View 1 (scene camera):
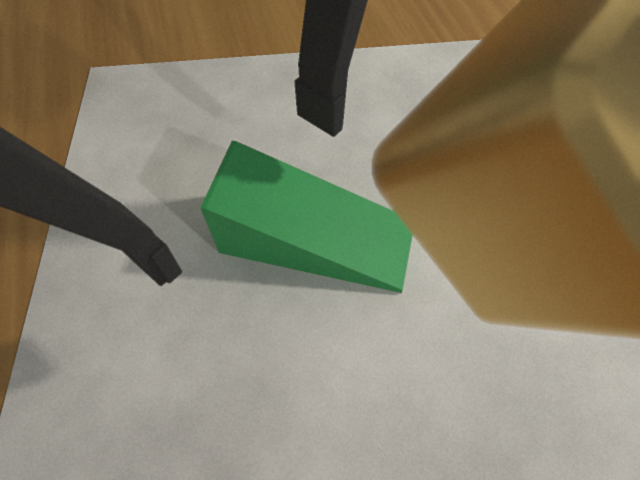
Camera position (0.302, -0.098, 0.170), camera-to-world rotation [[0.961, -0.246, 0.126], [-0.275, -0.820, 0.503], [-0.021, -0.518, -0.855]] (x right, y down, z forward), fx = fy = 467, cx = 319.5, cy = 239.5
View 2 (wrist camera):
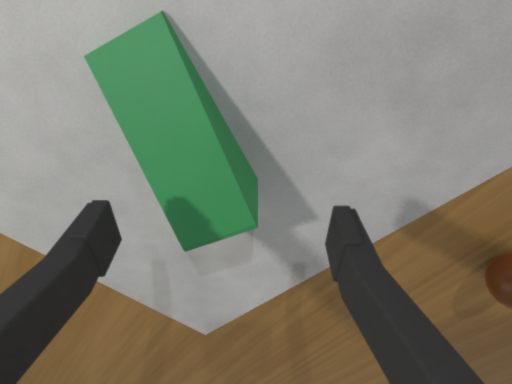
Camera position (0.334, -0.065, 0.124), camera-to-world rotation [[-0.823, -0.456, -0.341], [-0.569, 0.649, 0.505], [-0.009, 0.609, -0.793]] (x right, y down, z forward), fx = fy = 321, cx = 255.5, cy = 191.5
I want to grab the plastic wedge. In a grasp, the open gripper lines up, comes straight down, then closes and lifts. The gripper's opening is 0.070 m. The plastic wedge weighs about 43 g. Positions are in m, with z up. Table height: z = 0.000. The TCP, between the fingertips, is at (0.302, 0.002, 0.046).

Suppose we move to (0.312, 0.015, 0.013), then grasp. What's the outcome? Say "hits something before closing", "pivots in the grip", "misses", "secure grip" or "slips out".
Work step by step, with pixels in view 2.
Open fingertips: (110, 176) and (276, 180)
Their height above the table: 0.013 m
Way in: clear.
The fingers overlap it by 0.019 m from their tips.
Width at the pads: 0.043 m
Once gripped, the pads press on it about 5° from head-on.
Weight: about 43 g
Center of mass: (192, 158), 0.011 m horizontally from the middle of where it's gripped
The pads can hold that.
Answer: secure grip

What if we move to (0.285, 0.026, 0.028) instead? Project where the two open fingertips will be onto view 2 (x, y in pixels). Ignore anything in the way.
(149, 243) and (312, 247)

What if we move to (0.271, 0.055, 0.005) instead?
(163, 253) and (291, 256)

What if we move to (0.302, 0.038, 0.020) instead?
(108, 230) and (264, 233)

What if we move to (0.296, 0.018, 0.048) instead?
(116, 260) and (312, 264)

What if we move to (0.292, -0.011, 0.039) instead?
(167, 195) and (374, 200)

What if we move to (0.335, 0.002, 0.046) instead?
(10, 174) and (247, 179)

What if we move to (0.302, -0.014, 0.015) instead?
(160, 140) and (343, 144)

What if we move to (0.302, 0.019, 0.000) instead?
(138, 176) and (287, 180)
